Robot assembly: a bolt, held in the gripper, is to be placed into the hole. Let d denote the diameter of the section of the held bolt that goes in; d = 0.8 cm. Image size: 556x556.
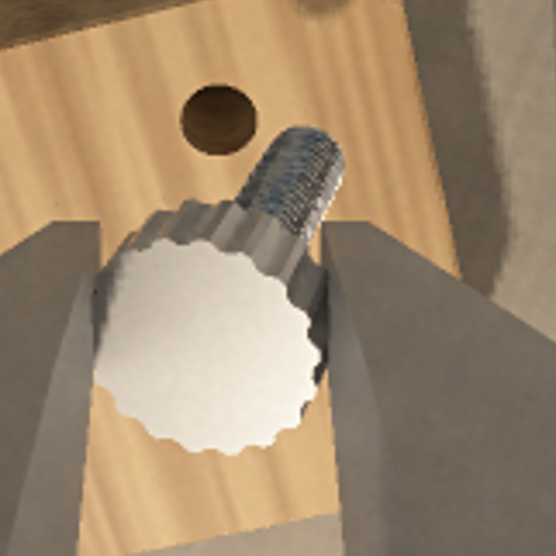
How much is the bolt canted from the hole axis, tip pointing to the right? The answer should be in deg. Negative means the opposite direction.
16.8

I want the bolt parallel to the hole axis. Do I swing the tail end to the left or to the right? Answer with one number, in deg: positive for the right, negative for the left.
16.8

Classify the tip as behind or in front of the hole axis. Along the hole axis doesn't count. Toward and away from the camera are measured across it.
in front

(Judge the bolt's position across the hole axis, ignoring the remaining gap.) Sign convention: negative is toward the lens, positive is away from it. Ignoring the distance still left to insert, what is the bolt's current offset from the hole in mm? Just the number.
-1.2

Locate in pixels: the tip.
(306,160)

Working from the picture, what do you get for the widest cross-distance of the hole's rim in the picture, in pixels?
77 px

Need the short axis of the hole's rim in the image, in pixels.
71 px

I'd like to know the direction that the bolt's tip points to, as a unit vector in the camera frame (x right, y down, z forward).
[0.29, -0.40, 0.87]

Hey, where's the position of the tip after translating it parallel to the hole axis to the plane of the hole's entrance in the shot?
(298,104)

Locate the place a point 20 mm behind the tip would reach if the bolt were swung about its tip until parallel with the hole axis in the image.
(321,255)

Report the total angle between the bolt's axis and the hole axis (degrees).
16.8 deg
